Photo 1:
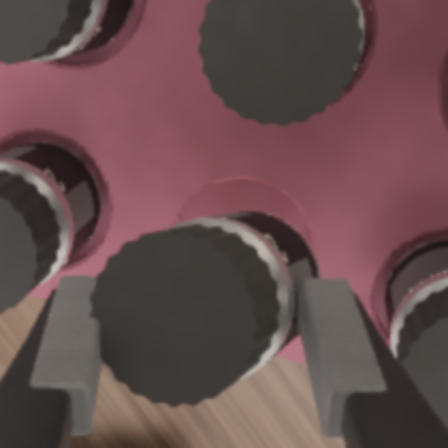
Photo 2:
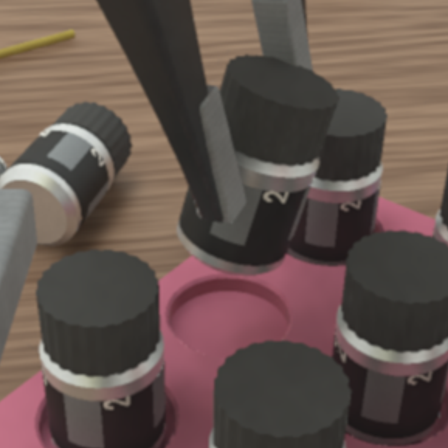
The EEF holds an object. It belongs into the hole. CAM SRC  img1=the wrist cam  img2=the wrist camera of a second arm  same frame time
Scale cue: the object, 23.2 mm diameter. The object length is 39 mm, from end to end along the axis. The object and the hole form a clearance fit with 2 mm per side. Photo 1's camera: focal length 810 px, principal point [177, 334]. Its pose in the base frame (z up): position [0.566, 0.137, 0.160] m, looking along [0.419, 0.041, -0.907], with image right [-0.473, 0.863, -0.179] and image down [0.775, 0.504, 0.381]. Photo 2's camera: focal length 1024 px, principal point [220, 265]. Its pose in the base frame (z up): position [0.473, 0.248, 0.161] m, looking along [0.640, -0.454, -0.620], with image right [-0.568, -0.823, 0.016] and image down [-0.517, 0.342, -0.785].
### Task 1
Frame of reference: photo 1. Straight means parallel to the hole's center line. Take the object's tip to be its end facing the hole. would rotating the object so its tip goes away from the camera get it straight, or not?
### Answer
no
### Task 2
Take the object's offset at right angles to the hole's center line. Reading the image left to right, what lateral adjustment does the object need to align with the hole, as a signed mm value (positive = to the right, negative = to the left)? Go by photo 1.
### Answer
-4.0 mm
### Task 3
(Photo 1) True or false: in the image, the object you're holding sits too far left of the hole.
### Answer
False
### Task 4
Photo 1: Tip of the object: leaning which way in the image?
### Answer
Right
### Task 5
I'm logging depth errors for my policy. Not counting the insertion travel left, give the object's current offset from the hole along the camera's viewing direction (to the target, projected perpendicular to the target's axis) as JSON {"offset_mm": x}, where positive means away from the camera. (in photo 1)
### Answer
{"offset_mm": -2.8}
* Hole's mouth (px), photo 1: [240, 250]
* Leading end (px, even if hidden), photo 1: [254, 280]
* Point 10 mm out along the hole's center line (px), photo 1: [234, 266]
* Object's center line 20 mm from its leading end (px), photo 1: [216, 298]
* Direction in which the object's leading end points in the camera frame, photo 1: [0.36, -0.19, 0.92]
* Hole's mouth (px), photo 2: [229, 313]
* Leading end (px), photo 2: [228, 248]
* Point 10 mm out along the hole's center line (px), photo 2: [230, 278]
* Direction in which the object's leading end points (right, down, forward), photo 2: [-0.26, 0.81, 0.53]
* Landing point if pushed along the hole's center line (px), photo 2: [226, 327]
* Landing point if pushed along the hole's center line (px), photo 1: [265, 243]
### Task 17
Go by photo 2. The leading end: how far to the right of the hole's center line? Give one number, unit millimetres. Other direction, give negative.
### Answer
-0.5
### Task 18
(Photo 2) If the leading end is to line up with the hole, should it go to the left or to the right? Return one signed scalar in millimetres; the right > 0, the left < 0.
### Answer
+0.5
